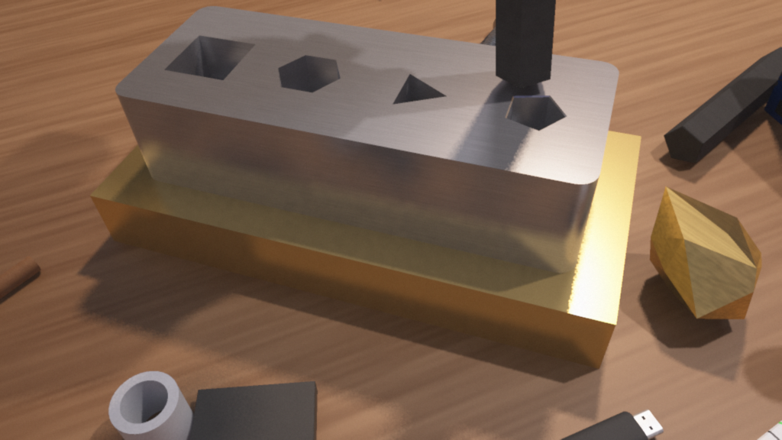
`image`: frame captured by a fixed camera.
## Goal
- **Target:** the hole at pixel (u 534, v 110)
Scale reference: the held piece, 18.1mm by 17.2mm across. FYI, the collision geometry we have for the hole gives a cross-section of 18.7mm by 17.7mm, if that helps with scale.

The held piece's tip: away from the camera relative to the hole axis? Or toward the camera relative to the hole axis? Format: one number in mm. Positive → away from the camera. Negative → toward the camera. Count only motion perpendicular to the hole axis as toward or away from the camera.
14.5
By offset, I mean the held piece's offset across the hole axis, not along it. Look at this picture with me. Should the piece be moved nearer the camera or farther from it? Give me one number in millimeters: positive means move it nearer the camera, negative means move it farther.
+14.5 mm
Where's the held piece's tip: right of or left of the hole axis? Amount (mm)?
5.1 mm left
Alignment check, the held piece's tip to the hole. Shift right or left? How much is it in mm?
5.1 mm right
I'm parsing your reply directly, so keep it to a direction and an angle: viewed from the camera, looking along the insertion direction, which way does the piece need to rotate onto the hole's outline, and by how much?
counterclockwise 16°
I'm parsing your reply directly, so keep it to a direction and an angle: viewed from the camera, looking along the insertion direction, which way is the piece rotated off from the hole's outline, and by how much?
clockwise 16°
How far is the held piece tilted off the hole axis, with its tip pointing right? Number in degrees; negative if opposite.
5
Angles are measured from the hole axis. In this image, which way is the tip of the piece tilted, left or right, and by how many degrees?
Right, 5 degrees
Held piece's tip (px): [524, 73]
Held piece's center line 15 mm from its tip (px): [525, 32]
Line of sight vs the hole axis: 54°
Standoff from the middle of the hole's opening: 4.1 mm
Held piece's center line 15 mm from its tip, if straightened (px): [529, 32]
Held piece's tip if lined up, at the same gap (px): [536, 100]
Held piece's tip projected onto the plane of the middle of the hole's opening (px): [522, 83]
